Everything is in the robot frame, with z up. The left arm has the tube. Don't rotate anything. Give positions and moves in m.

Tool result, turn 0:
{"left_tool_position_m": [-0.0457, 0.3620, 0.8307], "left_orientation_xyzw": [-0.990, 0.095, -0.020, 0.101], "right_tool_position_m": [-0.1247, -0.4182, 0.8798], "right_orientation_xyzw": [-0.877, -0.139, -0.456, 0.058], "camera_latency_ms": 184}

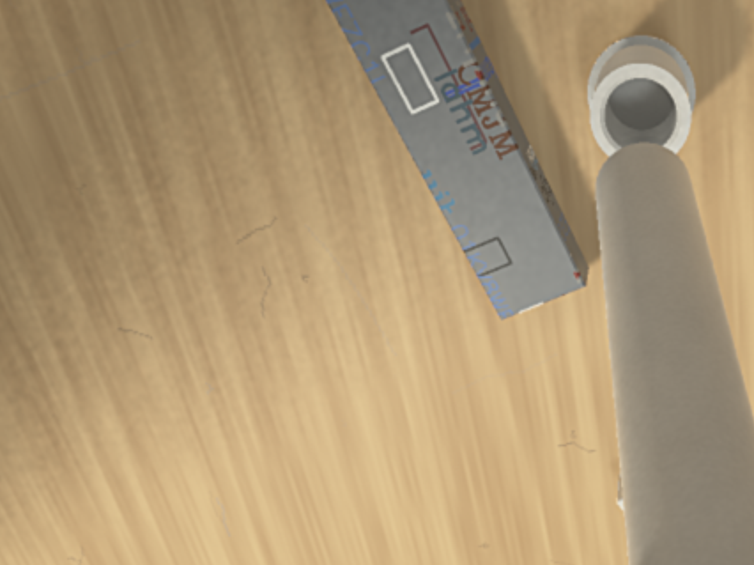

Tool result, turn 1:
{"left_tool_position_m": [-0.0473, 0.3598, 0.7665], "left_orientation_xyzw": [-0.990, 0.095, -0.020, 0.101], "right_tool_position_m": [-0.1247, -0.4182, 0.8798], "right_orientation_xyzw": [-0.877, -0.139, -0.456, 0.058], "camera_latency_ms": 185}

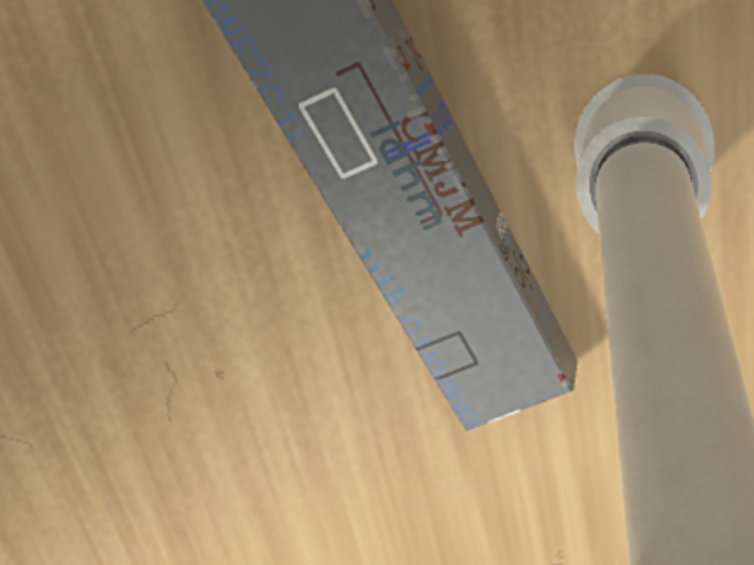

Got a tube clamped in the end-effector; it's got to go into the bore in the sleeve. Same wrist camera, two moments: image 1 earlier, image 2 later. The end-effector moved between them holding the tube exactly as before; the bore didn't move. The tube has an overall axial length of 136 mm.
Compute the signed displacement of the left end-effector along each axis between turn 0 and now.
[-0.0016, -0.0022, -0.0642]
